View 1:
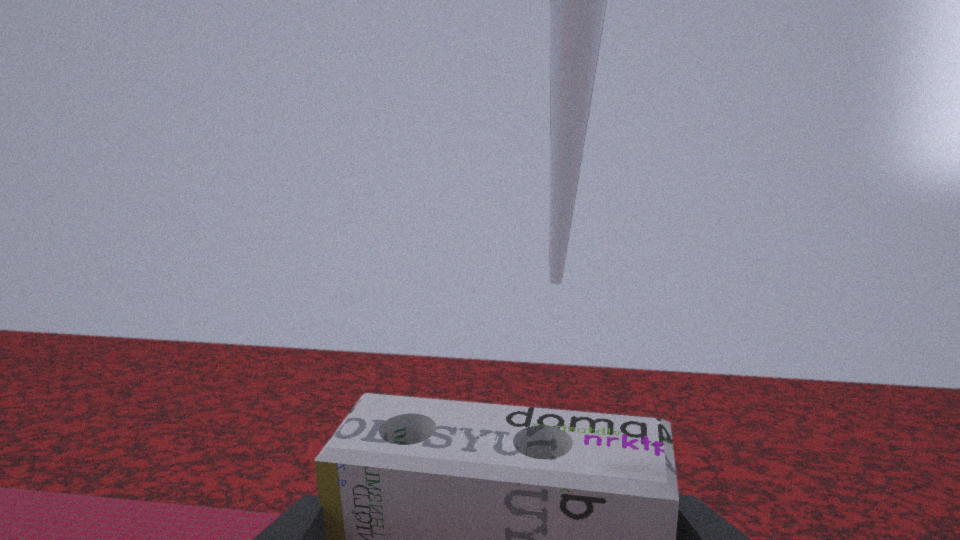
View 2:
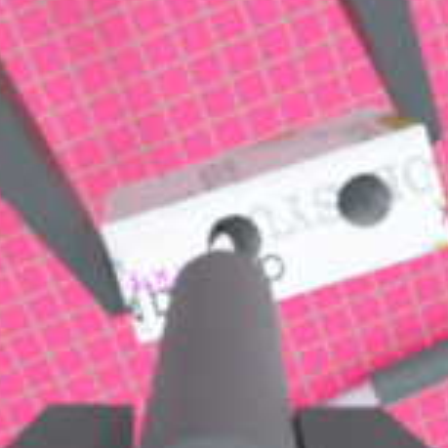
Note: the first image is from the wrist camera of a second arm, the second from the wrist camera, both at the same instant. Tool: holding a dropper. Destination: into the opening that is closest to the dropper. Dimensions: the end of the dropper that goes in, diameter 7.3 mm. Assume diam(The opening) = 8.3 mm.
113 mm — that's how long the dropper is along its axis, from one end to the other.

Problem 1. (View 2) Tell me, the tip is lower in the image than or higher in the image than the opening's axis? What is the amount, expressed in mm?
Higher, 4.0 mm
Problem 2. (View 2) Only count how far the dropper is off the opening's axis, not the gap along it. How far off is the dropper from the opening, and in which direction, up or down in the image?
4.0 mm up
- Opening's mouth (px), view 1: (542, 441)
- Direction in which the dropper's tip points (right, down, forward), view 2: [0.06, -0.24, 0.97]
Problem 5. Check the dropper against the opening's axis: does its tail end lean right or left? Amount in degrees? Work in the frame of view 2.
Left, 4°
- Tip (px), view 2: (223, 240)
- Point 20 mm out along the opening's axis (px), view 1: (544, 307)
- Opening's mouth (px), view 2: (234, 242)
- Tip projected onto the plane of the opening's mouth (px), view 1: (552, 463)
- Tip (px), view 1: (555, 282)
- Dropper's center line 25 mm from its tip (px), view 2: (222, 273)
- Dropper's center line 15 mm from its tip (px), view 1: (565, 156)
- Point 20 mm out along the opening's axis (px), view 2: (245, 264)
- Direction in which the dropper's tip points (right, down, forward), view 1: [-0.04, 0.93, 0.35]
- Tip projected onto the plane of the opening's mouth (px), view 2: (212, 214)
